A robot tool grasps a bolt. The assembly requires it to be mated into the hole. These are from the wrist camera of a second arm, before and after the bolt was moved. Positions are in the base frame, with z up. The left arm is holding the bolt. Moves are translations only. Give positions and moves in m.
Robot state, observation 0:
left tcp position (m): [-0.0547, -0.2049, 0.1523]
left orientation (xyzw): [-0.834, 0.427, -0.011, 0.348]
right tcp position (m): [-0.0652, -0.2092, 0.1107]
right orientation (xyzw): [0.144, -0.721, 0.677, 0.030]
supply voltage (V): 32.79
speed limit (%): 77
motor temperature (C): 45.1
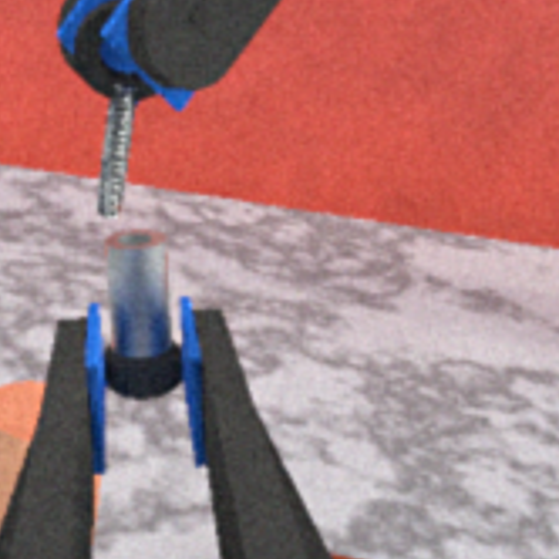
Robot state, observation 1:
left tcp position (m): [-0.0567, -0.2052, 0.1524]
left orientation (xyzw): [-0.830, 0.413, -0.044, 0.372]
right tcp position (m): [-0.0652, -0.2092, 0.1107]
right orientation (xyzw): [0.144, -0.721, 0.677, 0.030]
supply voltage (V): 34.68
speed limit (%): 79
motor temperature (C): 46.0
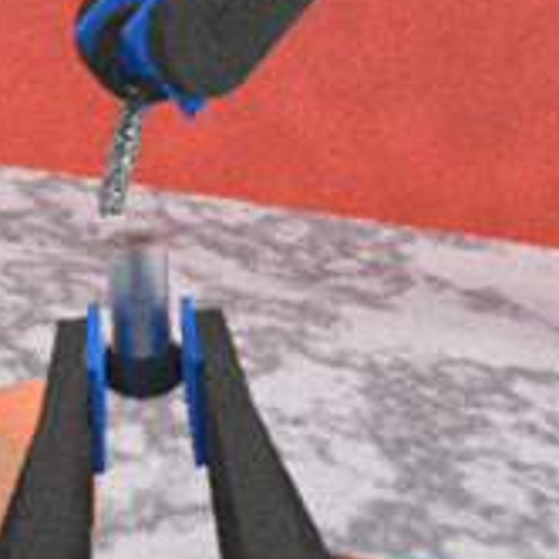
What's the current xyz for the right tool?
[-0.0652, -0.2092, 0.1107]
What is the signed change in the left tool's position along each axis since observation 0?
[-0.0020, -0.0003, 0.0001]
